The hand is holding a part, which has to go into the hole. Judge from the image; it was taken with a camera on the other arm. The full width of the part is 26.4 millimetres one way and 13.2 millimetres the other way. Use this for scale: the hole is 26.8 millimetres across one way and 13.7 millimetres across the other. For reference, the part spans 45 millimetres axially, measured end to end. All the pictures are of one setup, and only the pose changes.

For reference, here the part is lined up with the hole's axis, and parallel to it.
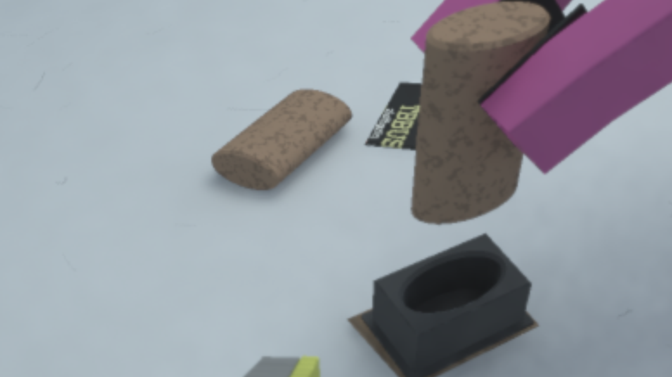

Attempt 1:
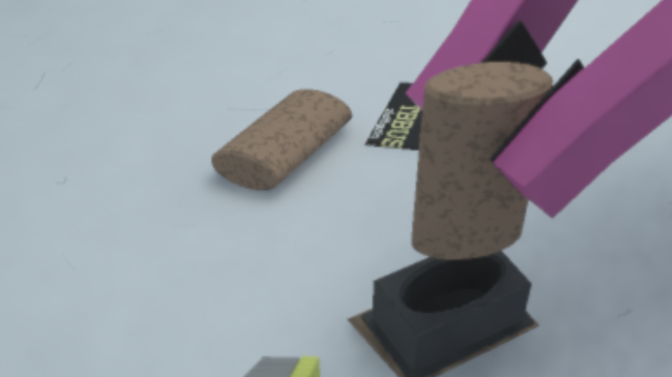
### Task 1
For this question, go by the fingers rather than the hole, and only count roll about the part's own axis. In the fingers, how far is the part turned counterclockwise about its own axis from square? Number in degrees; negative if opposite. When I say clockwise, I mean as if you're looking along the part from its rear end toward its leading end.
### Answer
-24
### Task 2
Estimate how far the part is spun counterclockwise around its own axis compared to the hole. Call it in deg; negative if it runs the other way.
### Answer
-17
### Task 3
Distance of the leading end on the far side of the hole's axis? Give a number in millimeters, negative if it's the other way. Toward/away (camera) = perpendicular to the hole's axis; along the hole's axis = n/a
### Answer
2.7
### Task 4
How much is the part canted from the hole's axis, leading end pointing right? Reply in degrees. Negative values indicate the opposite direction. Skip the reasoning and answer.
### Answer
0
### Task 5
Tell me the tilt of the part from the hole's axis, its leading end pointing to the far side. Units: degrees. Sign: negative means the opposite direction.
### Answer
0
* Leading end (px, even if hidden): (466, 239)
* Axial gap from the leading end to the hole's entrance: 11.8 mm

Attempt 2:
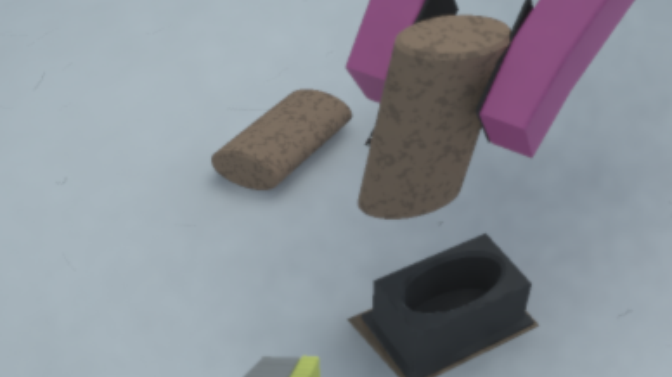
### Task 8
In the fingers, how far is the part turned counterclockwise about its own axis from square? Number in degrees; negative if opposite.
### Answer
-32
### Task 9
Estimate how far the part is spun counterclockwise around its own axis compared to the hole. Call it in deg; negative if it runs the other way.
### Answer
-1
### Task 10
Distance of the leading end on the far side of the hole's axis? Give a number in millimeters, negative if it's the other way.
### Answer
5.2
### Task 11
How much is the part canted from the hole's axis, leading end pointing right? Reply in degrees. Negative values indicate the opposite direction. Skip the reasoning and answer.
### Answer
-8
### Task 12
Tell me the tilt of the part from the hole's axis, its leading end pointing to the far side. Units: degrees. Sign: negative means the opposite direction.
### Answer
0
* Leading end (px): (409, 196)
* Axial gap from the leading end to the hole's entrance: 20.6 mm

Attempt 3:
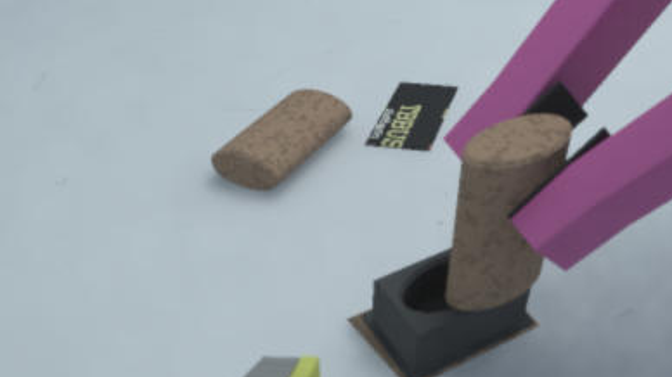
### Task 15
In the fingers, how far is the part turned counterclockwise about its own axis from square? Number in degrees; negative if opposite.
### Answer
1
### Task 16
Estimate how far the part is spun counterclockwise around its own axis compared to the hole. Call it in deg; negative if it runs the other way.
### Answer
1
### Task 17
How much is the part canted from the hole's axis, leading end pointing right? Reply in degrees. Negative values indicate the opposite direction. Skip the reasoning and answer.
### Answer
1
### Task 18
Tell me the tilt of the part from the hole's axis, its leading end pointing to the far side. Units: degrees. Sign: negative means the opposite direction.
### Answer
0
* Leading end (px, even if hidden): (494, 284)
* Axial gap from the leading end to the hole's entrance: 0.3 mm

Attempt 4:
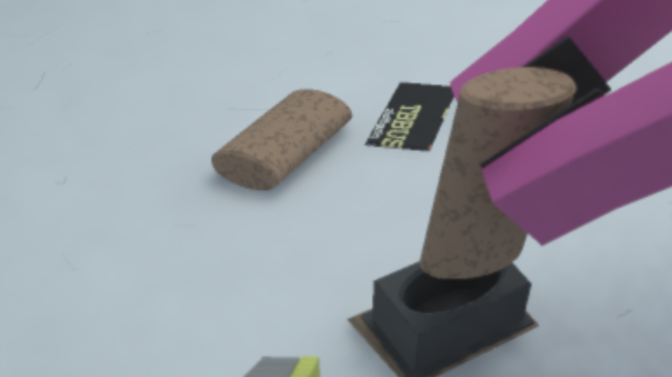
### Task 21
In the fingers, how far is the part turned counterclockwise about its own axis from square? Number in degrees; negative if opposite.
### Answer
18
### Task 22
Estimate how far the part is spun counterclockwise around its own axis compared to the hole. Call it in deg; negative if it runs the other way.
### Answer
-2
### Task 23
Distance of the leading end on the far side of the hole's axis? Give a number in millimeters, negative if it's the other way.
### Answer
-5.3
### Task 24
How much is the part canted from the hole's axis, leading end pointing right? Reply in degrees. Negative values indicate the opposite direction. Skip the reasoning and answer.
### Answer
-5
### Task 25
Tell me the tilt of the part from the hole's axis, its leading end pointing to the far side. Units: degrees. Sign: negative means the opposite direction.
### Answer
-6
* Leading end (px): (471, 257)
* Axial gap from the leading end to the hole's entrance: 14.6 mm

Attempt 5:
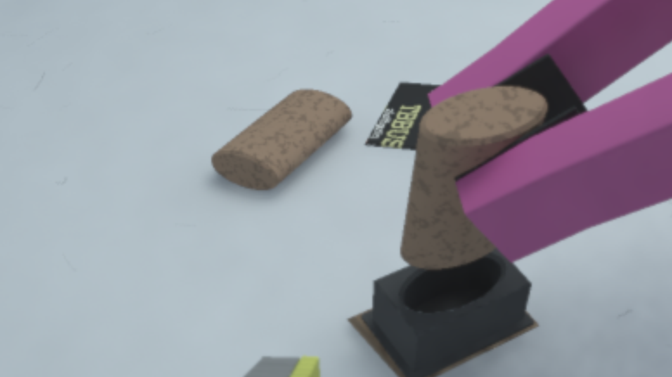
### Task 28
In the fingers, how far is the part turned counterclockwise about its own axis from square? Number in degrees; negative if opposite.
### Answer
14
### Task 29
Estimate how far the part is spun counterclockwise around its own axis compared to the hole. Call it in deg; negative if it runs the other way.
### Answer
-8
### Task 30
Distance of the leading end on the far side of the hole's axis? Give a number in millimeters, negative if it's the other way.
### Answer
1.6
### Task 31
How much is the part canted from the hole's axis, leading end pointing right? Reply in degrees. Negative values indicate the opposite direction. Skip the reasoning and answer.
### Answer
-3
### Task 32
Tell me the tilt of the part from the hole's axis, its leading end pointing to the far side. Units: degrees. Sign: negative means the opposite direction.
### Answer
10
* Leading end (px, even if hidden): (453, 242)
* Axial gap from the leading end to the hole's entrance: 11.4 mm

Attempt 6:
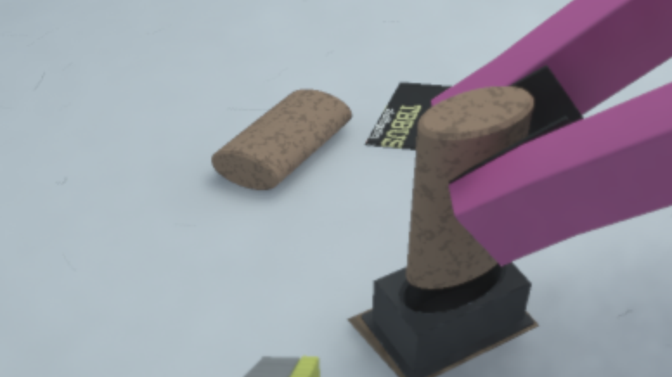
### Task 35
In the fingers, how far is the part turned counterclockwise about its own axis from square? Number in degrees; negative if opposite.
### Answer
26
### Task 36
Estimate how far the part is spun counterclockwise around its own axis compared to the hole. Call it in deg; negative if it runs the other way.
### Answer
0
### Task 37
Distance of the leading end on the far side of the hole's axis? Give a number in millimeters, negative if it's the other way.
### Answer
0.1
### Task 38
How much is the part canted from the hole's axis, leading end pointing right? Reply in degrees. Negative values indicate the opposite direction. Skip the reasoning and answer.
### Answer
0
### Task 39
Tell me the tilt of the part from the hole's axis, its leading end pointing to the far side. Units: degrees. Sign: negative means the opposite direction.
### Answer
0
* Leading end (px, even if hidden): (456, 262)
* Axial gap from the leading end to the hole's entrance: 6.4 mm

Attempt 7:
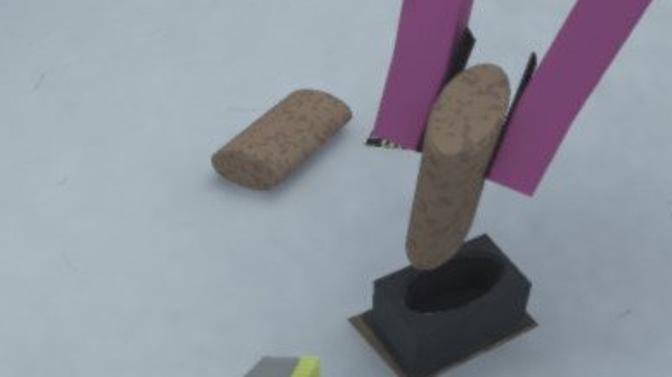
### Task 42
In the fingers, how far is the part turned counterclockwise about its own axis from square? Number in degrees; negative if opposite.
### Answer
-4
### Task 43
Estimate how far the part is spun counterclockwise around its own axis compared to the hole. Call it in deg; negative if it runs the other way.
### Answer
33
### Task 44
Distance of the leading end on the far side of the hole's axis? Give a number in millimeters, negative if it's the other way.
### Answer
6.2
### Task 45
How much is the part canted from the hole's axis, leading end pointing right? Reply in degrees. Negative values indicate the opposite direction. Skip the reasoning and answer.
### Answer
-4
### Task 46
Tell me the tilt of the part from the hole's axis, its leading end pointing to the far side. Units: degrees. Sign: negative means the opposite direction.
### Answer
14
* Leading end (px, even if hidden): (440, 225)
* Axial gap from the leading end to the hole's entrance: 11.5 mm
